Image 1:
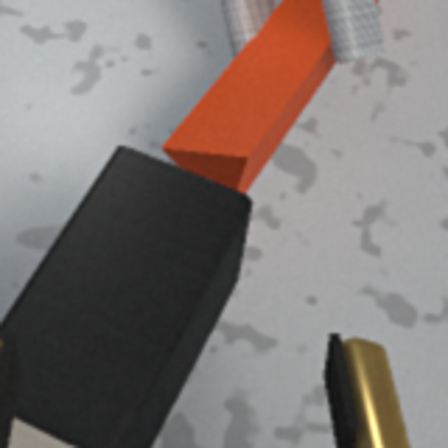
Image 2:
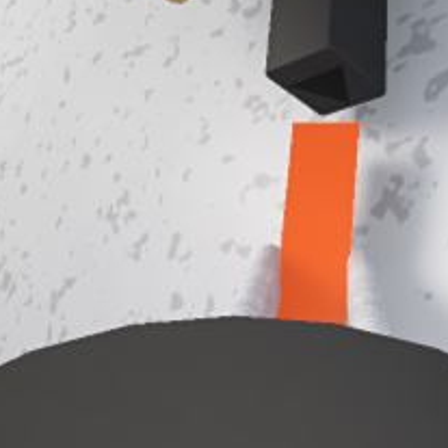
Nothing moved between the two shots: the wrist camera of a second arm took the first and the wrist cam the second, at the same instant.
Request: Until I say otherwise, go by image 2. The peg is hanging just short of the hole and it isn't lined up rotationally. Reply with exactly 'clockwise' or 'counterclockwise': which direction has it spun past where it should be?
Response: clockwise
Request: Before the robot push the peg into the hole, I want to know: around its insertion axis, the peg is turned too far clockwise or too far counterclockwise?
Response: Too far clockwise
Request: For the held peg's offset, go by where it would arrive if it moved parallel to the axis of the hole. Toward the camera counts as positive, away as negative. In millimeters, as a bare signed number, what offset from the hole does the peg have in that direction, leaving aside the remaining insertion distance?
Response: -2.5
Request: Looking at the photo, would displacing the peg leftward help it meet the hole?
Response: Yes
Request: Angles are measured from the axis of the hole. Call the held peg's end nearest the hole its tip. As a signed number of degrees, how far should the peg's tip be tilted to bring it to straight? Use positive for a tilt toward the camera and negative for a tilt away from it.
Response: -6°
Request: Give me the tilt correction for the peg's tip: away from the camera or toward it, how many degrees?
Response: Away from the camera, 6°
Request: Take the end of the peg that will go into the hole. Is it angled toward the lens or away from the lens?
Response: Toward the lens
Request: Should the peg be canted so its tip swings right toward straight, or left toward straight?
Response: Left
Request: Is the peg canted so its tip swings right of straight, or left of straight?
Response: Right
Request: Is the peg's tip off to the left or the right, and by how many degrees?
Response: The right, 2°
